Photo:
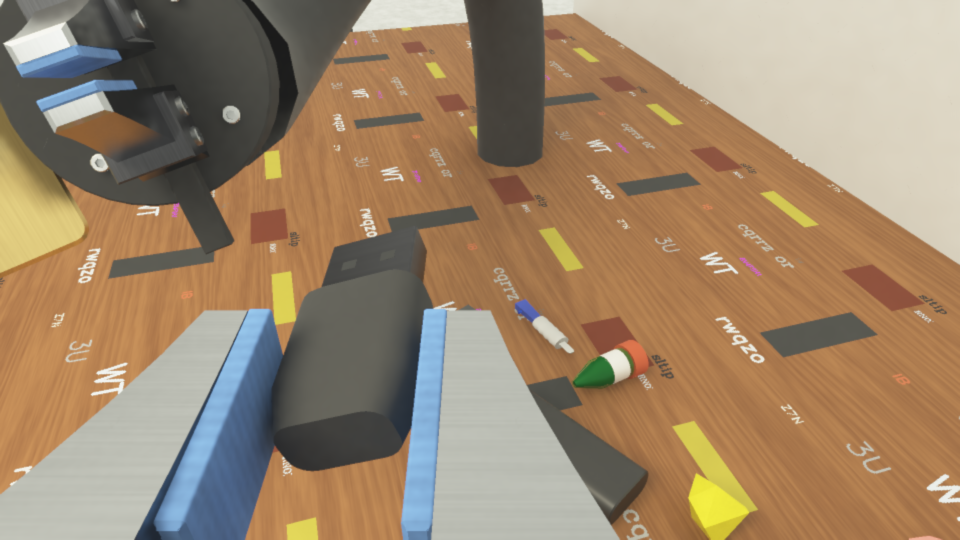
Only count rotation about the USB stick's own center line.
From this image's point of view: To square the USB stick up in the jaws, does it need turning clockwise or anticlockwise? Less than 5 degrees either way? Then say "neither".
clockwise
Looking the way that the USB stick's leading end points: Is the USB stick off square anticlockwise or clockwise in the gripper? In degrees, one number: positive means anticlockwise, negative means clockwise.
+16.9
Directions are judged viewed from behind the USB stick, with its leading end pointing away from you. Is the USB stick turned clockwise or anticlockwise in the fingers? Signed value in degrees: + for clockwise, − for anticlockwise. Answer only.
-16.9
